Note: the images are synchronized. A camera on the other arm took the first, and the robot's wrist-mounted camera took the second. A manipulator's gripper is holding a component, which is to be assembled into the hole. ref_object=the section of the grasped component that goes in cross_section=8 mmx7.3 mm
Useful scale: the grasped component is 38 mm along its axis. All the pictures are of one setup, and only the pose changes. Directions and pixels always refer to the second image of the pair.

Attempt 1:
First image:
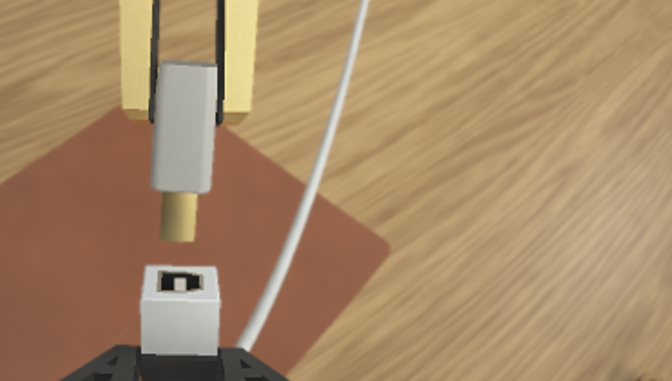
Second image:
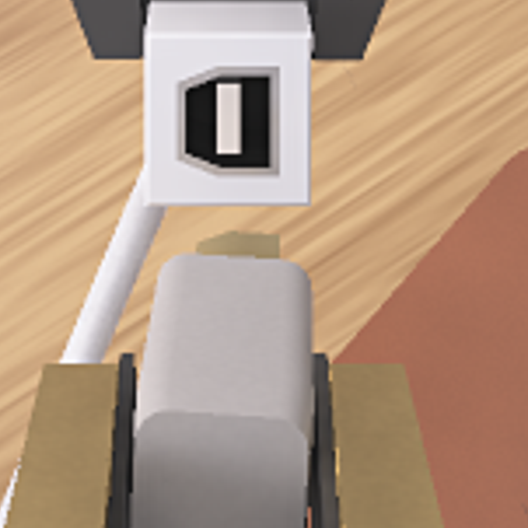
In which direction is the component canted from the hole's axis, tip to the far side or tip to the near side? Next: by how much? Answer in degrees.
2.0° to the near side
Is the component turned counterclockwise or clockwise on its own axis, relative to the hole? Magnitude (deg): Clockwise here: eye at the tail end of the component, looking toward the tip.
2.9° clockwise
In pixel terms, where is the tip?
[236, 274]
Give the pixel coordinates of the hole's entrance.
[228, 121]
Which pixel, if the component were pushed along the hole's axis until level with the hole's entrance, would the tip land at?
[236, 253]

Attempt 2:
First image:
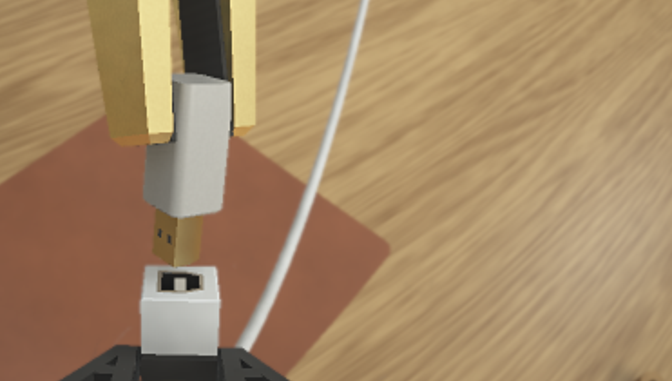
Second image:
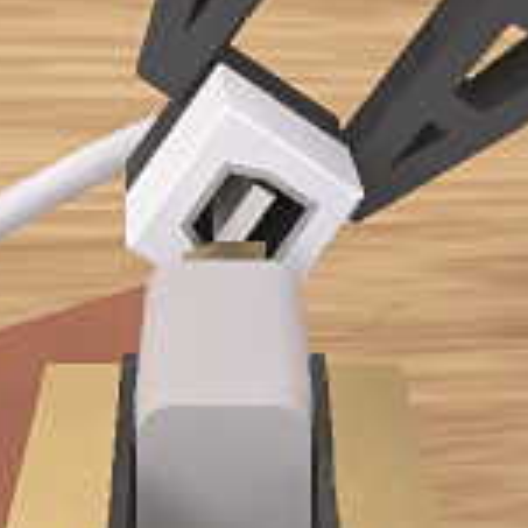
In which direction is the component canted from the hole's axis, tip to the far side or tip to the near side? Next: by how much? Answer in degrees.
2.2° to the far side
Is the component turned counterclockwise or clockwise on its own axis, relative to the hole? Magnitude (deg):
35.0° counterclockwise
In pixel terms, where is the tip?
[223, 284]
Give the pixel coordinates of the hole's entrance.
[245, 222]
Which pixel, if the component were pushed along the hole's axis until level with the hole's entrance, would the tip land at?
[222, 269]

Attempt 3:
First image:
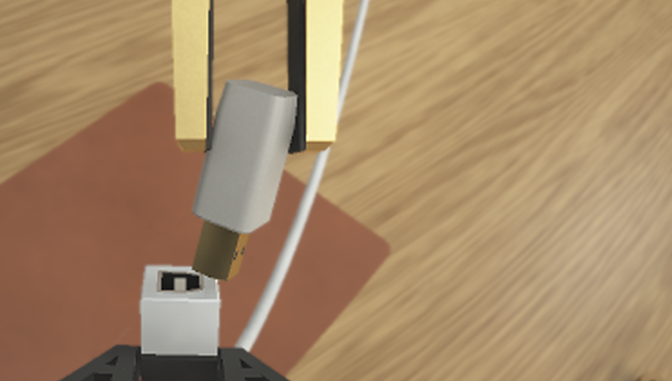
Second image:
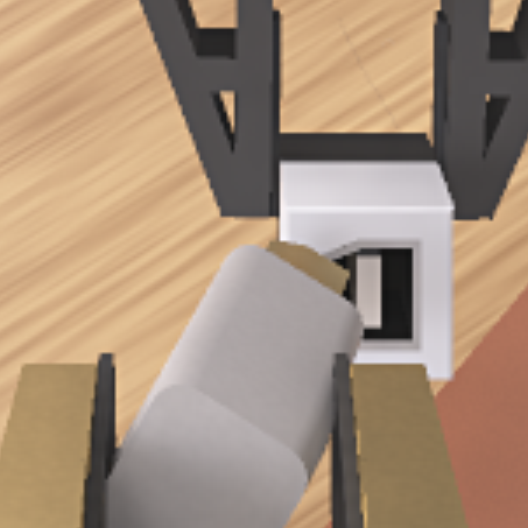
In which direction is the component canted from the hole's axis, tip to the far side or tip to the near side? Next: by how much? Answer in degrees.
1.8° to the far side
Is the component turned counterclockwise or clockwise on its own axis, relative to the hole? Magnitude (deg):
28.7° clockwise
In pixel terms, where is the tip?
[292, 286]
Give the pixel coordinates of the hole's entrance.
[369, 294]
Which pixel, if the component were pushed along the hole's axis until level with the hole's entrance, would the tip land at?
[291, 272]
